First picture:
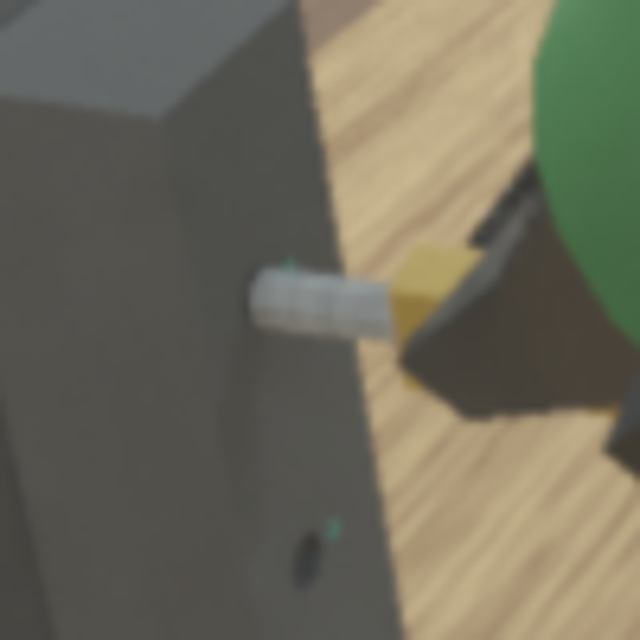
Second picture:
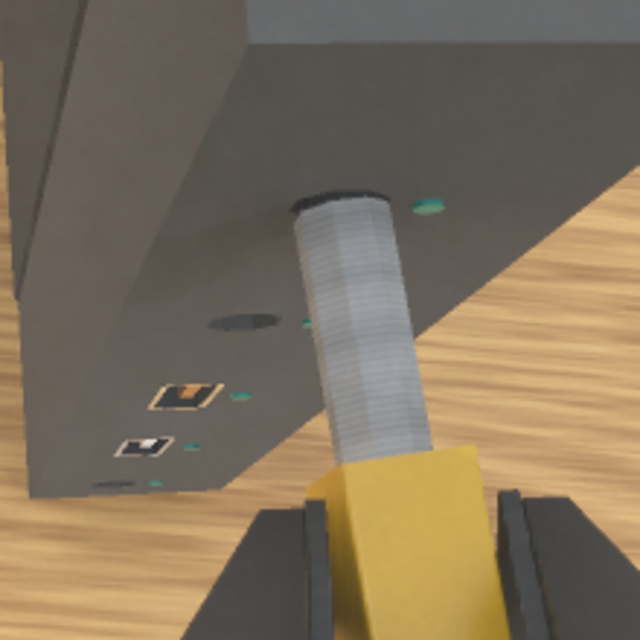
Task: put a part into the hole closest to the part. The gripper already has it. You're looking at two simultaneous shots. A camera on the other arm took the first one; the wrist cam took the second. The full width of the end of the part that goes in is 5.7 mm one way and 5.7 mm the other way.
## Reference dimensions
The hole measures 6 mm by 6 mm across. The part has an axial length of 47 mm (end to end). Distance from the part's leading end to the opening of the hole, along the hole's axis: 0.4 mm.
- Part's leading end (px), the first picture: x=262, y=297
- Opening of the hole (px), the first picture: x=259, y=297
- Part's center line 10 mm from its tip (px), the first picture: x=351, y=308
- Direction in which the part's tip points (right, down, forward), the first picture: [-0.90, 0.00, 0.44]
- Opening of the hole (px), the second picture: x=339, y=204
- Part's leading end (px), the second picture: x=340, y=211
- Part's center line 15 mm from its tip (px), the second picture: x=382, y=444
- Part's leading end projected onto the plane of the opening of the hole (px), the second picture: x=339, y=204
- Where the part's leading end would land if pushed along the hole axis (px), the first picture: x=259, y=297

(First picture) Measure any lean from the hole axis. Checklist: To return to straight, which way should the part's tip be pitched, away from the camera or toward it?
The tip should be pitched 5° away from the camera.

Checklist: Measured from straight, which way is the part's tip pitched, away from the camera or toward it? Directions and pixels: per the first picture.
The tip is pitched 5° toward the camera.

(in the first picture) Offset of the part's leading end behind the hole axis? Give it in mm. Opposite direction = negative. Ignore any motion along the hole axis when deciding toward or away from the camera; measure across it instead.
0

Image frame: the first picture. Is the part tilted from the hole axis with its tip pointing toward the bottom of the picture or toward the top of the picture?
Down

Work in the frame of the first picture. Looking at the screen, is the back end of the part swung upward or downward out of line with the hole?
upward
